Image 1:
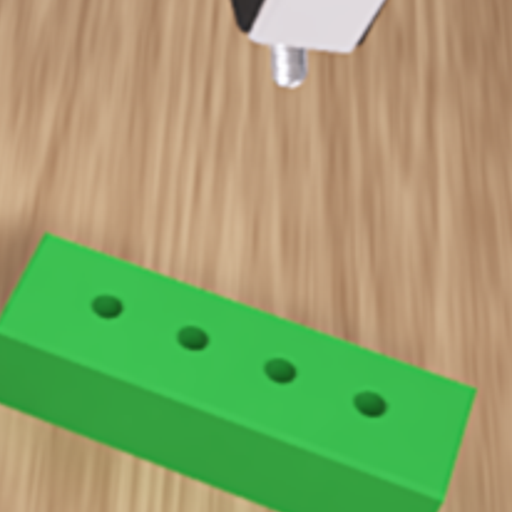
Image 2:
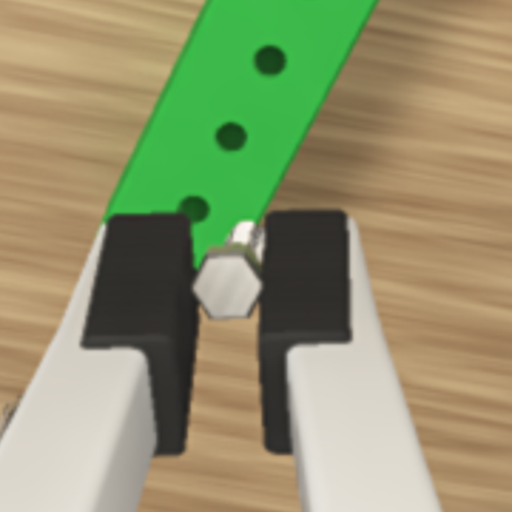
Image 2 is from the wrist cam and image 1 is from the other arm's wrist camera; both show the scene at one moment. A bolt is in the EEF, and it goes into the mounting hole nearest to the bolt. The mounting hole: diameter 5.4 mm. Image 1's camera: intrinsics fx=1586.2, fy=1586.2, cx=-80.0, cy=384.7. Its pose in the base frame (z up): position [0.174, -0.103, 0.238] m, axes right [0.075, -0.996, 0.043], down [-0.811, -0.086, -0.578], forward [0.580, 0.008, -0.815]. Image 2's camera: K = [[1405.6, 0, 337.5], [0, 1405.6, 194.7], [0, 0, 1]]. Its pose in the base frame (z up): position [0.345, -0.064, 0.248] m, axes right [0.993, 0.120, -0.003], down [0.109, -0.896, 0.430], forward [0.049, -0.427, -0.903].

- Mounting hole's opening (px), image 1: x=193, y=336
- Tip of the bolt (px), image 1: x=289, y=74
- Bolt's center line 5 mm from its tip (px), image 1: x=288, y=49
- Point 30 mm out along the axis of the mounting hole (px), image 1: x=228, y=221
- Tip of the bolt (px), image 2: x=247, y=239
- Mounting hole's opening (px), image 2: x=270, y=61
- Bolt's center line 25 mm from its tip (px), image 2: x=228, y=284
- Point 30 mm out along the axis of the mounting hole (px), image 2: x=261, y=130
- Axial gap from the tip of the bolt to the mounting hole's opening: 61.6 mm
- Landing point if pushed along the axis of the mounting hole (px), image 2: x=269, y=74
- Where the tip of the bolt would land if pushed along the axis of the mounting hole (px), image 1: x=206, y=337

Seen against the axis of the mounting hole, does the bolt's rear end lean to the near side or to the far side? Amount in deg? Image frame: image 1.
Near side, 7.1°

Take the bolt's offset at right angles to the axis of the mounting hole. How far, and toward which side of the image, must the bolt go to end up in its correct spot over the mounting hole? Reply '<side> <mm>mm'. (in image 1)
left 2.2mm

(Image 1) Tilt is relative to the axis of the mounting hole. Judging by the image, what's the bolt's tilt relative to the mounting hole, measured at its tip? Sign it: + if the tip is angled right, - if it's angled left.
13.8°

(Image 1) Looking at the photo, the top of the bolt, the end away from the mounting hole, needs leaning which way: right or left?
right
